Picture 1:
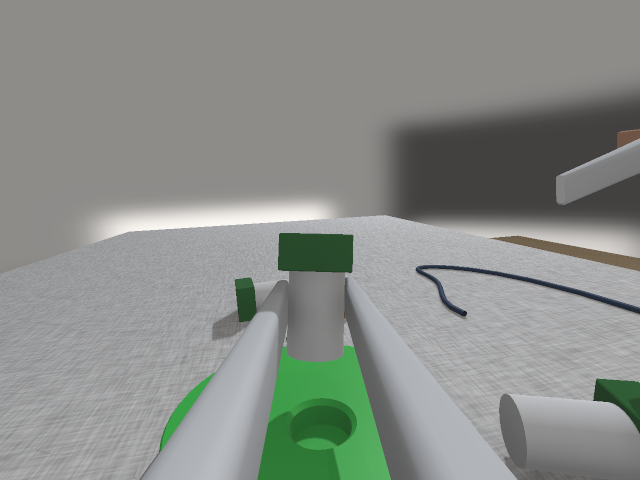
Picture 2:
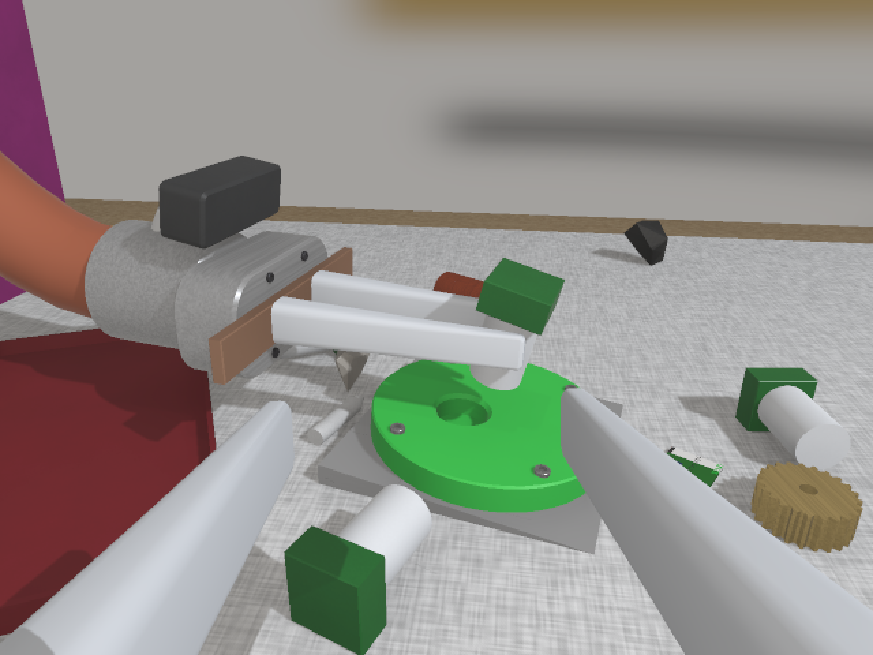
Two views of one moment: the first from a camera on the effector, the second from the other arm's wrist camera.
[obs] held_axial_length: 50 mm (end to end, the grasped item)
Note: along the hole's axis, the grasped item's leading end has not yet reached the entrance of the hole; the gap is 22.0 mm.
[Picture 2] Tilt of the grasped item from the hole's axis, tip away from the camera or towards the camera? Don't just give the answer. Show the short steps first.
Tip at (495, 373)
50 mm back along its center line: (525, 280)
If it were straight, that would be at (509, 273)
The difference has a component of 3.7 px towards the camera
At about 0.79 px/mm, that's 3.7 / 0.79 = 4.7 mm
Its rear end leans asin(4.7 / 50) = 5° that way, so its tip points away from the camera
So: Away
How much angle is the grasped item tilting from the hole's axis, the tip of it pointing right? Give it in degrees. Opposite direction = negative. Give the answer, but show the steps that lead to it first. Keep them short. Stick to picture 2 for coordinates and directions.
Tip at (495, 373)
50 mm back along its center line: (525, 280)
If it were straight, that would be at (509, 273)
The difference has a component of 16.8 px right
At about 2.34 px/mm, that's 16.8 / 2.34 = 7.2 mm
Its rear end leans asin(7.2 / 50) = 8° that way, so its tip points left
So: -8
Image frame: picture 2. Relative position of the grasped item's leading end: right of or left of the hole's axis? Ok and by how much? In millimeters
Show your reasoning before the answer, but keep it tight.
Tip at (495, 373), hole at (462, 408)
Gap along the axis ≈ 22.0 mm
Pushed straight in, it lands at (489, 413)
Its miss has a component of 27.5 px right
Scale that way ≈ 2.08 px/mm
Offset = 27.5 / 2.08 = 13.2 mm
So: Right, 13.2 mm
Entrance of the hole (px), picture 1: (320, 420)
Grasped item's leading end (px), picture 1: (314, 352)
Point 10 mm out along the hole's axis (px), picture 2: (464, 391)
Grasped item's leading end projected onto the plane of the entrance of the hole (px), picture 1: (316, 400)
